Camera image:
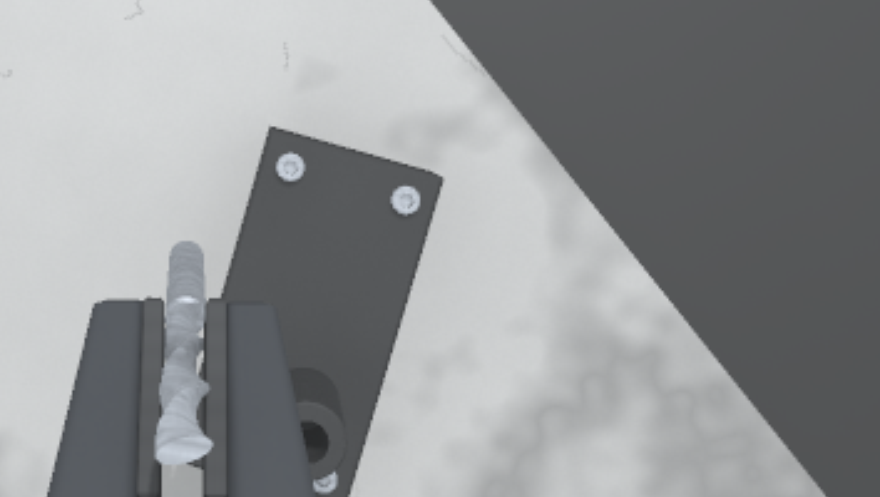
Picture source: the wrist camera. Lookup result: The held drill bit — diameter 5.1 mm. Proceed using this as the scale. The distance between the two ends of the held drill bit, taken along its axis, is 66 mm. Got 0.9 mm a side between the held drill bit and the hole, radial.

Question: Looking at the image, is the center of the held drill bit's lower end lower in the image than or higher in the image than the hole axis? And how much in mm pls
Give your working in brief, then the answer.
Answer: Leading end at [186, 256], hole at [306, 442]
Gap along the axis ≈ 6.6 mm
Pushed straight in, it lands at [190, 249]
Its miss has a component of 190.0 px up in the image
Scale that way ≈ 6.29 px/mm
Offset = 190.0 / 6.29 = 30.2 mm
Answer: higher, 30.2 mm

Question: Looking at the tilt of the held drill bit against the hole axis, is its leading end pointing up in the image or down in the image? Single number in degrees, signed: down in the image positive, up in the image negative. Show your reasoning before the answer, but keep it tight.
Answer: Leading end at [186, 256]
50 mm back along its center line: [184, 380]
If it were straight, that would be at [141, 333]
The difference has a component of 47.3 px down in the image
At about 9.68 px/mm, that's 47.3 / 9.68 = 4.9 mm
Its rear end leans asin(4.9 / 50) = 6° that way, so its leading end points up in the image
Answer: -6

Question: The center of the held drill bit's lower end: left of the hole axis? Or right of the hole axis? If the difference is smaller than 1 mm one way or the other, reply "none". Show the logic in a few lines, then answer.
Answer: Leading end at [186, 256], hole at [306, 442]
Gap along the axis ≈ 6.6 mm
Pushed straight in, it lands at [190, 249]
Its miss has a component of 116.9 px left
Scale that way ≈ 6.36 px/mm
Offset = 116.9 / 6.36 = 18.4 mm
Answer: left

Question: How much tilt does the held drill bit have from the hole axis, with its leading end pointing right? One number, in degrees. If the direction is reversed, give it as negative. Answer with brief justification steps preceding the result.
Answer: Leading end at [186, 256]
50 mm back along its center line: [184, 380]
If it were straight, that would be at [141, 333]
The difference has a component of 43.3 px right
At about 9.71 px/mm, that's 43.3 / 9.71 = 4.5 mm
Its rear end leans asin(4.5 / 50) = 5° that way, so its leading end points left
Answer: -5

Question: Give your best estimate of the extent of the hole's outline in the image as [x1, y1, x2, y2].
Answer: [284, 420, 328, 464]

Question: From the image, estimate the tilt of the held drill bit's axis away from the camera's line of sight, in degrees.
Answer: 15°
